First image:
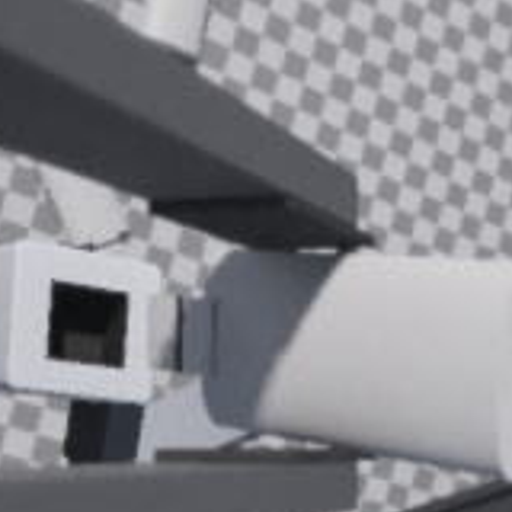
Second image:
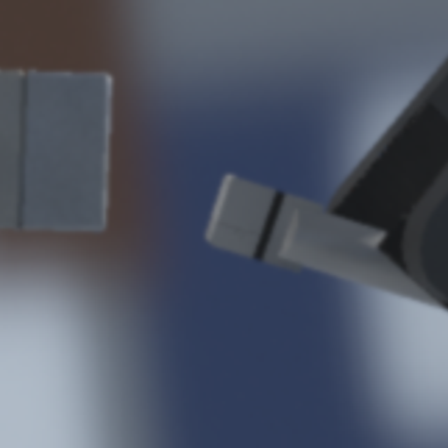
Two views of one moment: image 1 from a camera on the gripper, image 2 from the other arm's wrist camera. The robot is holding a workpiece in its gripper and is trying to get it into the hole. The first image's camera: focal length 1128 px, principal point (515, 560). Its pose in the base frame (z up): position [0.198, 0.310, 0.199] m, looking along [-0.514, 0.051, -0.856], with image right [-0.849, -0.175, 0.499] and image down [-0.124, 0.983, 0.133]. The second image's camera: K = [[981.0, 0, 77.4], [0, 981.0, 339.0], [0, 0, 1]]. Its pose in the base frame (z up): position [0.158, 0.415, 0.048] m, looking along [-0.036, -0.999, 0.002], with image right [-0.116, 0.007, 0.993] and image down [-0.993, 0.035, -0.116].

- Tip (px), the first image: (176, 332)
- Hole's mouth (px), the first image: (88, 325)
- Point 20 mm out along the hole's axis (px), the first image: (150, 320)
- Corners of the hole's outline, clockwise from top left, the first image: (52, 280), (128, 294), (122, 367), (47, 357)
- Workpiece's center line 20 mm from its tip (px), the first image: (297, 347)
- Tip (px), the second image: (217, 208)
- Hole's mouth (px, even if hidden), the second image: (104, 158)
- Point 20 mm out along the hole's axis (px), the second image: (272, 164)
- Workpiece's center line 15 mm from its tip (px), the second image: (337, 246)
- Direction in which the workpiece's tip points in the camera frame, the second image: [-0.95, -0.30, 0.00]
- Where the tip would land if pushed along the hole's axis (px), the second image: (103, 204)
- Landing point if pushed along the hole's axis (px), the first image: (132, 335)

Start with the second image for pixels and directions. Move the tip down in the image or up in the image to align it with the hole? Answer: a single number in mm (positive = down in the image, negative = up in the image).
-5.4

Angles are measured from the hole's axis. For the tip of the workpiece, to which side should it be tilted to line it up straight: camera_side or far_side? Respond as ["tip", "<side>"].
["tip", "camera_side"]

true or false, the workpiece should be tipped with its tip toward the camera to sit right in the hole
true

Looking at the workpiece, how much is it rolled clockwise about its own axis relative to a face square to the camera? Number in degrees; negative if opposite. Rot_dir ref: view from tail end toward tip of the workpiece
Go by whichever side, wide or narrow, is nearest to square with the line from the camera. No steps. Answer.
-2

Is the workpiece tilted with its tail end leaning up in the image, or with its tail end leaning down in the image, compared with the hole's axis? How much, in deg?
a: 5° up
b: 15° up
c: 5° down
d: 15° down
d

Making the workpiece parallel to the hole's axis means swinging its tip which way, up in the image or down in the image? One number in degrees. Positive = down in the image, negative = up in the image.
15

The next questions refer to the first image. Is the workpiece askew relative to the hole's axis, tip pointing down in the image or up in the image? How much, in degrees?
Up, 6°

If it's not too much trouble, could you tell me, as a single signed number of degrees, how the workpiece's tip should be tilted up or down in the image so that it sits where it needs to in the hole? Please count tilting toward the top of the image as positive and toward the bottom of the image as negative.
-6°

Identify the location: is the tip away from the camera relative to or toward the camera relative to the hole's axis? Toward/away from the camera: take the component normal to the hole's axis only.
Away

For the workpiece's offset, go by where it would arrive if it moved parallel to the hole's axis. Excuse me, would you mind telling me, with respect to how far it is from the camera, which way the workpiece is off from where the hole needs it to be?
Too far from the camera

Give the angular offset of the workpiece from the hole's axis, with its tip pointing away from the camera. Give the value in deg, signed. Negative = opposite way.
-15

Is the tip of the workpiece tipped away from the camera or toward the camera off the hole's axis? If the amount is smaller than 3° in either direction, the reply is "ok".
Toward
